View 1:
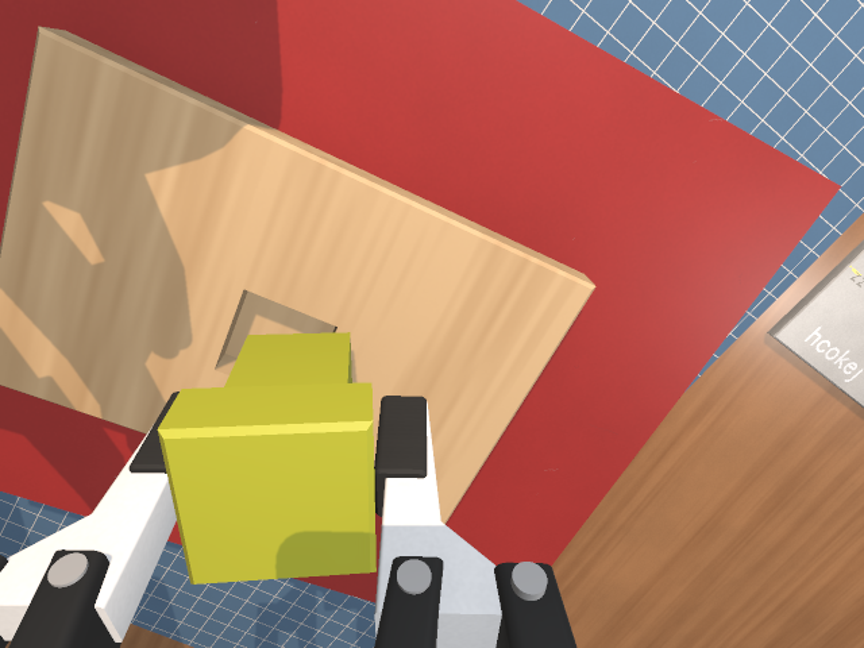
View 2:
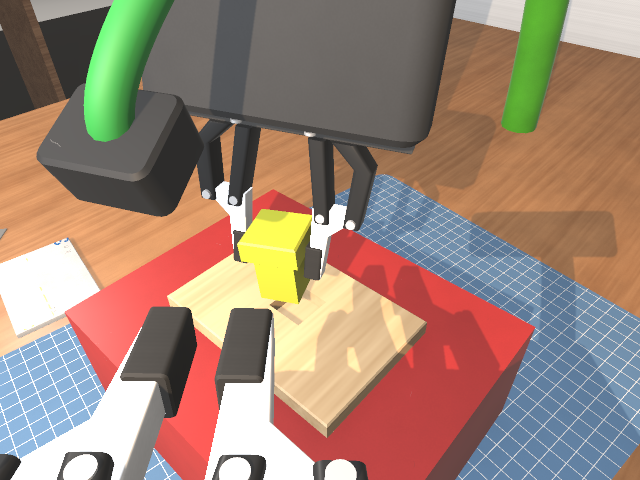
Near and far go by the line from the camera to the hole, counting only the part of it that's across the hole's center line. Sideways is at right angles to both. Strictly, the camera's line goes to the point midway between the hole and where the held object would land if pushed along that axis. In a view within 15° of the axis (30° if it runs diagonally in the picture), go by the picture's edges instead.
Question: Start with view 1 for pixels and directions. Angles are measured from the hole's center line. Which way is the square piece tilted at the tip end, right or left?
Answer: Left
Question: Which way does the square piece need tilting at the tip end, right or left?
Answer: Right
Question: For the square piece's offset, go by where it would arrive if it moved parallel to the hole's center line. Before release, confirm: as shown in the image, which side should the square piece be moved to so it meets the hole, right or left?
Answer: Left
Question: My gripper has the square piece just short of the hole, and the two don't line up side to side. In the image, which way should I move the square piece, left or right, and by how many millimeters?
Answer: Left, 8 mm
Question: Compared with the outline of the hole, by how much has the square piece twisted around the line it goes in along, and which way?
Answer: Anticlockwise, 24°.
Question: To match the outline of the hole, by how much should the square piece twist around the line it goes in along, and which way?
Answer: Clockwise, 24°.
